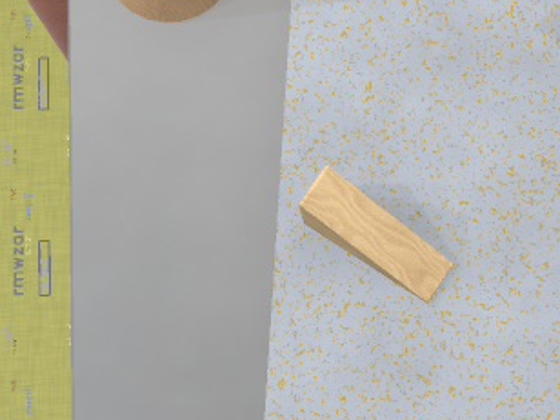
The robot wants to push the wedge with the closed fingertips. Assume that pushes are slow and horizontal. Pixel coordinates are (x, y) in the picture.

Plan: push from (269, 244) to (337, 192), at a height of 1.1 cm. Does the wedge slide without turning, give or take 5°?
No.
